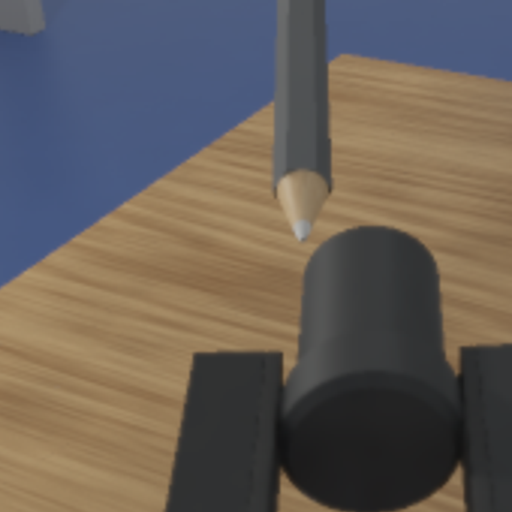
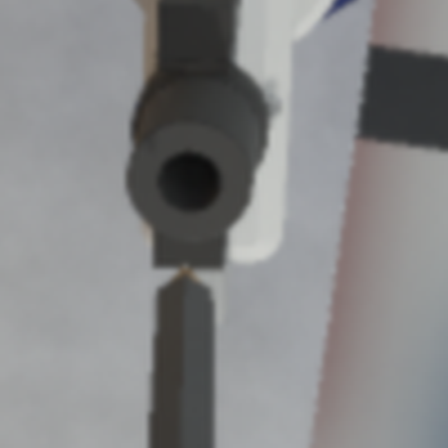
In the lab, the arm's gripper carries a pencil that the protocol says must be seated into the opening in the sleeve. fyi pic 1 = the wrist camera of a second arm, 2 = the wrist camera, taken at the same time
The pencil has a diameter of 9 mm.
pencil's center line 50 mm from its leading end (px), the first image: (301, 63)
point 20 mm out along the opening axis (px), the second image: (180, 228)
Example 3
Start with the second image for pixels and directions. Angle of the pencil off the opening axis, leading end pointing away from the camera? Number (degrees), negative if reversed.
-2
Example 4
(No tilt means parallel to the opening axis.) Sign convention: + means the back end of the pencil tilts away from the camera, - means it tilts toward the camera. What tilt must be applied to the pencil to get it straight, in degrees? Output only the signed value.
-2
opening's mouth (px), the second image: (189, 182)
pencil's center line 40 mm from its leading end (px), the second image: (182, 398)
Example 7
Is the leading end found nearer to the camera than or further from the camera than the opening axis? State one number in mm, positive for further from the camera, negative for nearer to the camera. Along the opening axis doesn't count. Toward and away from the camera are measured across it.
+9.6
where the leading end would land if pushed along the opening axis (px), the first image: (299, 281)
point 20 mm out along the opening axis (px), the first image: (371, 200)
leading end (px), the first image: (302, 240)
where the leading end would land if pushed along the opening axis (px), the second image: (189, 245)
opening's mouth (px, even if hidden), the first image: (371, 280)
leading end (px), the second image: (185, 268)
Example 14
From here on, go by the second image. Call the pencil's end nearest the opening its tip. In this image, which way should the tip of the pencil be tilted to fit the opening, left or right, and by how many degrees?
Right, 4 degrees
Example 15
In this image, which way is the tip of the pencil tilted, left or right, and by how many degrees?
Left, 4 degrees
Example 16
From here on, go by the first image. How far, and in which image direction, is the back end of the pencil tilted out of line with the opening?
3° to the left
